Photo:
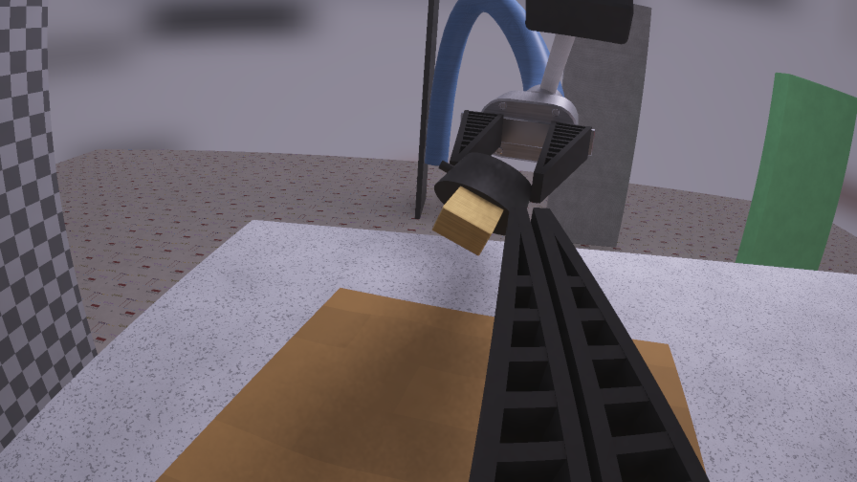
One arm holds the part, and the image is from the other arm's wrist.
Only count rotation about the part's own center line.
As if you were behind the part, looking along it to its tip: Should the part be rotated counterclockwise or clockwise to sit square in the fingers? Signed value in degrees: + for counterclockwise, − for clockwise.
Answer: -21.4
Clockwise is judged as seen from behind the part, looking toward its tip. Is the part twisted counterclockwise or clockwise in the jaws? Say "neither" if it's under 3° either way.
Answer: Counterclockwise
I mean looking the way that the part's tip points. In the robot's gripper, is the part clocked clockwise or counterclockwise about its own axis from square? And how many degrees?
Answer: Counterclockwise, 21.4°
